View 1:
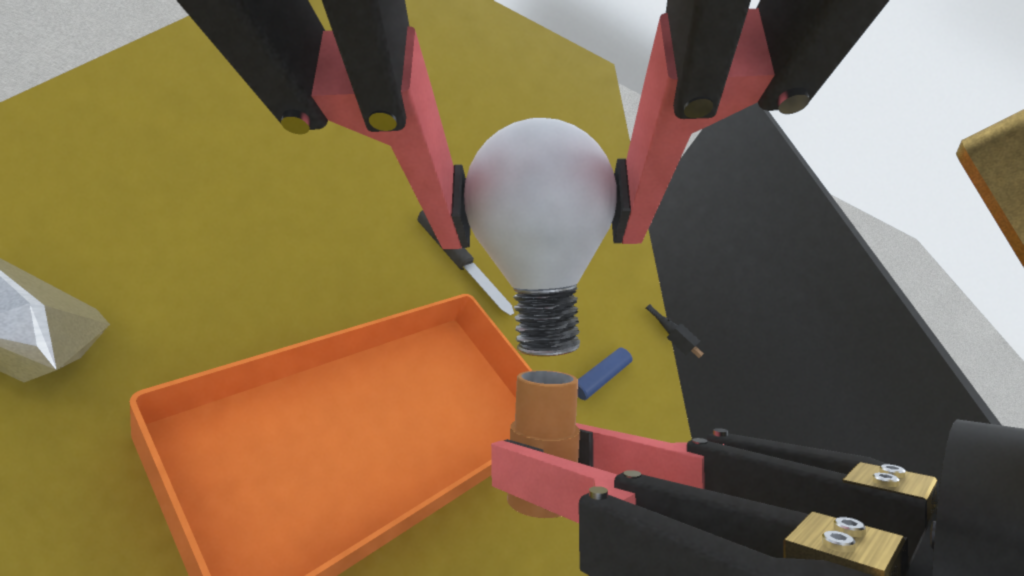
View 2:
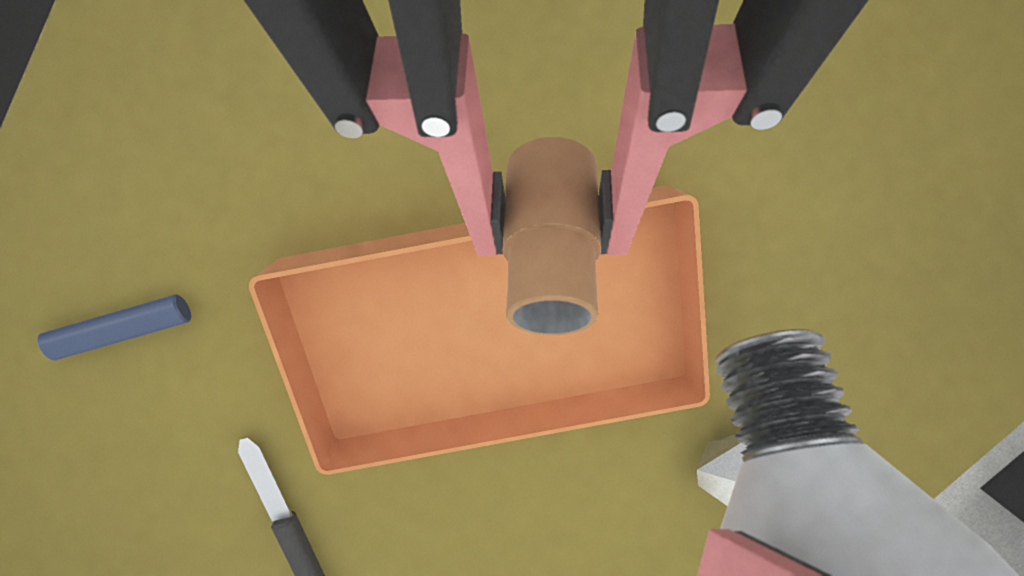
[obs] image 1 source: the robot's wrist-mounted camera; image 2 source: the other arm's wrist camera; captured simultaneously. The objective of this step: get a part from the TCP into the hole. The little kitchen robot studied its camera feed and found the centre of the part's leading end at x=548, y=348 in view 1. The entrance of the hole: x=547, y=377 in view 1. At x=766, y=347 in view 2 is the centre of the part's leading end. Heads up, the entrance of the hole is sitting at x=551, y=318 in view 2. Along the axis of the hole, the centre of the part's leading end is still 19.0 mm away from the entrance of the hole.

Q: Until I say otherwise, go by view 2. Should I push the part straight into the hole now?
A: No. Swing the part's rear end 7° left and 3° towards the camera, pivoting on its leading end. Move the part 39 mm left and 23 mm away from the camera. Then guide it straight in.
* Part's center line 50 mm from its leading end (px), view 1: x=537, y=152
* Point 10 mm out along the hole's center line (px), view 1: x=548, y=349
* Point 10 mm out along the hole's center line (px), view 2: x=552, y=358
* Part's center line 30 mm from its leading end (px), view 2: x=834, y=554
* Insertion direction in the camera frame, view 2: [0.03, -0.88, 0.47]
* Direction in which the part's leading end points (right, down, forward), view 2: [-0.09, -0.89, 0.45]
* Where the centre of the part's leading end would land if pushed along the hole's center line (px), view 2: x=745, y=248
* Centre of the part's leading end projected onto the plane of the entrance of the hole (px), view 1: x=544, y=419
